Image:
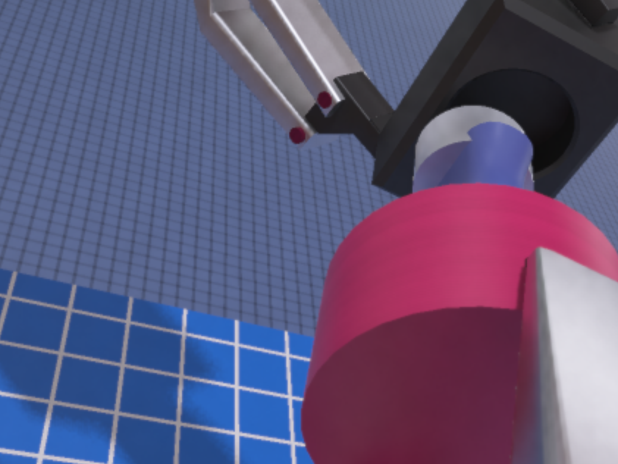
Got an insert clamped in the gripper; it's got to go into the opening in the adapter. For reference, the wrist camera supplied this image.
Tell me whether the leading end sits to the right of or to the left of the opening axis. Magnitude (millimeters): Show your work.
Leading end at [472, 152], opening at [510, 128]
Gap along the axis ≈ 5.1 mm
Pushed straight in, it lands at [472, 139]
Its miss has a component of 38.1 px to the left
Scale that way ≈ 4.5 px/mm
Offset = 38.1 / 4.5 = 8.5 mm
So: 8.5 mm left
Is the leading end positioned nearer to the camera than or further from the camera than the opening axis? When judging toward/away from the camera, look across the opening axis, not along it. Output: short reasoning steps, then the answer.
Leading end at [472, 152], opening at [510, 128]
Gap along the axis ≈ 5.1 mm
Pushed straight in, it lands at [472, 139]
Its miss has a component of 9.0 px further from the camera
Scale that way ≈ 3.75 px/mm
Offset = 9.0 / 3.75 = 2.4 mm
So: Further
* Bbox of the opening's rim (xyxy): [446, 73, 575, 180]
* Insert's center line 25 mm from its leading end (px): [473, 222]
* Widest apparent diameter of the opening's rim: 129 px
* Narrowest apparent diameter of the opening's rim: 107 px
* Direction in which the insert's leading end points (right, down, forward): [0.05, -0.60, 0.80]
